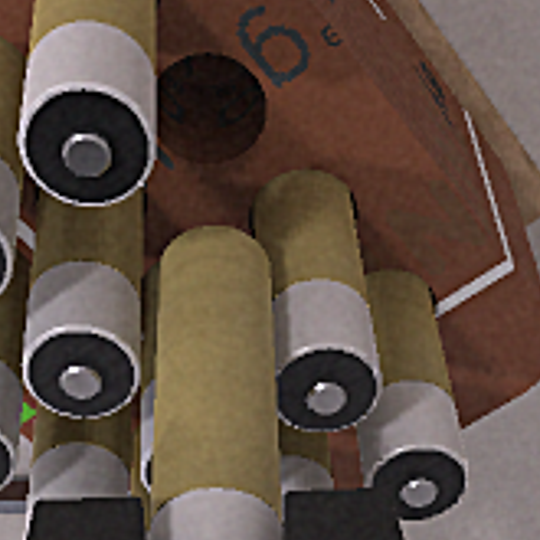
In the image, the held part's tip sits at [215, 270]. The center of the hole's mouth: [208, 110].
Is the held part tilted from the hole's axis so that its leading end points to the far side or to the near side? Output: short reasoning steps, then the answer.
Leading end at [215, 270]
30 mm back along its center line: [216, 497]
If it were straight, that would be at [226, 490]
The difference has a component of 7.3 px to the far side
At about 9.0 px/mm, that's 7.3 / 9.0 = 0.8 mm
Its tail end leans asin(0.8 / 30) = 2° that way, so its leading end points to the near side
Final answer: Near side

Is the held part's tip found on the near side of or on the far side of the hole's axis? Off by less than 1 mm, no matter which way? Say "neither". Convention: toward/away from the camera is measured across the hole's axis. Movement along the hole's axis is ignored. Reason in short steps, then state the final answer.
Leading end at [215, 270], hole at [208, 110]
Gap along the axis ≈ 15.7 mm
Pushed straight in, it lands at [210, 180]
Its miss has a component of 70.2 px to the far side
Scale that way ≈ 9.2 px/mm
Offset = 70.2 / 9.2 = 7.6 mm
Final answer: Far side

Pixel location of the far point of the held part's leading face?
[217, 313]

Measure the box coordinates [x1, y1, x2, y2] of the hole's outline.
[149, 53, 267, 164]

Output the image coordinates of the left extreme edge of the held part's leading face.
[161, 271]

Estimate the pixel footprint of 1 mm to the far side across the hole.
9.6
